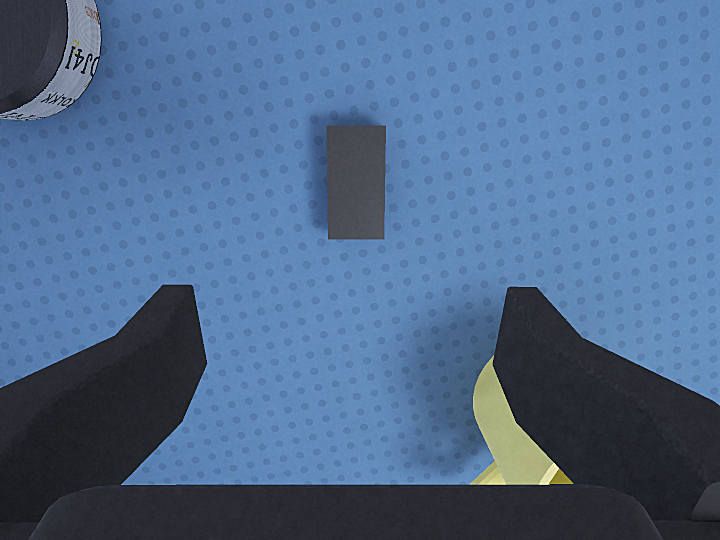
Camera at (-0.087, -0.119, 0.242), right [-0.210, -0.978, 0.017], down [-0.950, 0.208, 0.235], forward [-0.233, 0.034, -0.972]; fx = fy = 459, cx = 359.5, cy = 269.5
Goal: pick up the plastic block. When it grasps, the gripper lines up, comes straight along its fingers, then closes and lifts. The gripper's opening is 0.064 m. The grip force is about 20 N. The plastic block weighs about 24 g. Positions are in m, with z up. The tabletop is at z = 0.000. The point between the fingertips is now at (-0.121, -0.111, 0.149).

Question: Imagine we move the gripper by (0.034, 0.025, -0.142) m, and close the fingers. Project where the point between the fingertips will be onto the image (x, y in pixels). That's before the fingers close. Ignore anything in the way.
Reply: (288, 174)

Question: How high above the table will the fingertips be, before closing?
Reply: 0.007 m

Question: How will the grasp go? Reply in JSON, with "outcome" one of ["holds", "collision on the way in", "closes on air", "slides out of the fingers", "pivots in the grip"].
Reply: {"outcome": "collision on the way in"}
